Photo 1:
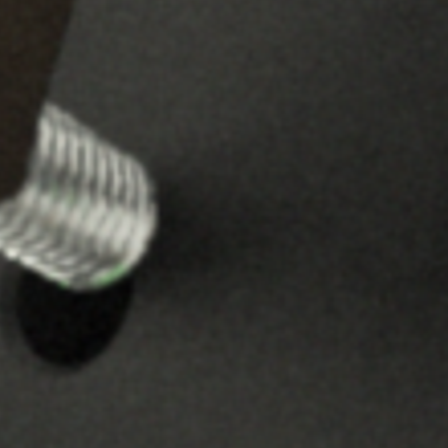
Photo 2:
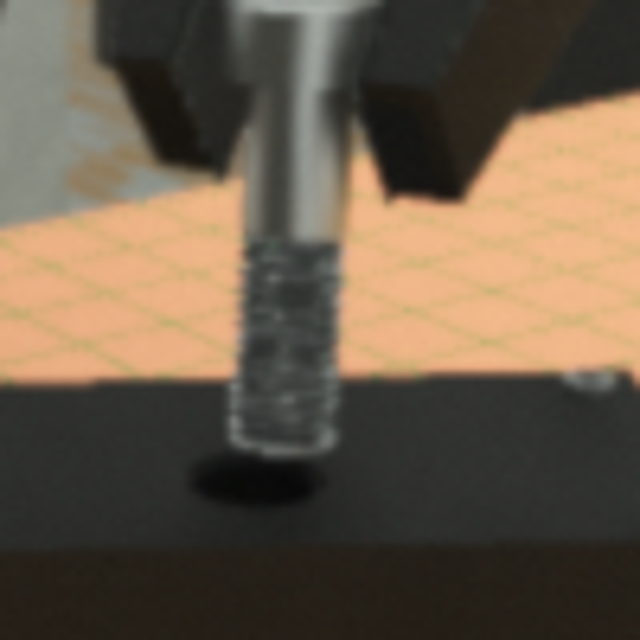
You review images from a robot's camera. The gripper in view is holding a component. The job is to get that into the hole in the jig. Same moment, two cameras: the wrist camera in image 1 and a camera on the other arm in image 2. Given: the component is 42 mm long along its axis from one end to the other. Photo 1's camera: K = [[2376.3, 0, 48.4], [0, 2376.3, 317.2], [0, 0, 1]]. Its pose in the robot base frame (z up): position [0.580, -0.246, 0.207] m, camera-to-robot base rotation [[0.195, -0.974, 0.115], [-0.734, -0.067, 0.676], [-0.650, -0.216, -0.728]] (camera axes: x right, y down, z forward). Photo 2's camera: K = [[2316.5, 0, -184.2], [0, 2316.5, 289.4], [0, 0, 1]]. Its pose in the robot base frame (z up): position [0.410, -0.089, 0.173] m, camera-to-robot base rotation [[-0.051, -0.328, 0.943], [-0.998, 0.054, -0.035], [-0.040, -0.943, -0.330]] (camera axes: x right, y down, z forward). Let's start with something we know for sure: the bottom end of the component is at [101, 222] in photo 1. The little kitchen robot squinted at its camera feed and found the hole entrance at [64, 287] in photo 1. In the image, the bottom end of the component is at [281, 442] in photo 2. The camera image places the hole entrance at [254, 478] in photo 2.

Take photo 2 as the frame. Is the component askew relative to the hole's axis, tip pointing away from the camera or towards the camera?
towards
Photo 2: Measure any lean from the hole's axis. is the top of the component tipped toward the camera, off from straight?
no
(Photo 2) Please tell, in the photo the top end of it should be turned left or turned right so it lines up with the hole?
left
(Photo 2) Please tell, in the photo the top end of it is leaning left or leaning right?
right
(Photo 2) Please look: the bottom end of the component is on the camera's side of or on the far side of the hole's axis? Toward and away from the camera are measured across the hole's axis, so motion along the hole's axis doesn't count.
far side
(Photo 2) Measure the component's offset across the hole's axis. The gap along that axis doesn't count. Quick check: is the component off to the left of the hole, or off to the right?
It's off to the right.
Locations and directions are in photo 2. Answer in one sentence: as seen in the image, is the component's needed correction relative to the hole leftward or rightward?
Its needed correction is leftward.
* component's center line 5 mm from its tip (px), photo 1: [58, 197]
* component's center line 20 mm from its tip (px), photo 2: [294, 230]
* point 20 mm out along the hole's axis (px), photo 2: [259, 270]
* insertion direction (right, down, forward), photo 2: [0.04, 0.94, 0.33]
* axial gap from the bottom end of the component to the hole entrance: 2 mm
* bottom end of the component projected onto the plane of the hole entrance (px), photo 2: [280, 457]
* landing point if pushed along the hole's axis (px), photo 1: [115, 227]
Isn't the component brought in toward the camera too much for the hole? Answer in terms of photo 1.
Yes
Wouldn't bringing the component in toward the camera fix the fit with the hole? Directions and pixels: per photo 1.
No
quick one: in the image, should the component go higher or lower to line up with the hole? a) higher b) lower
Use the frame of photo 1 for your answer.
b
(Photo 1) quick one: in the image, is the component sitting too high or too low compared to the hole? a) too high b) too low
a
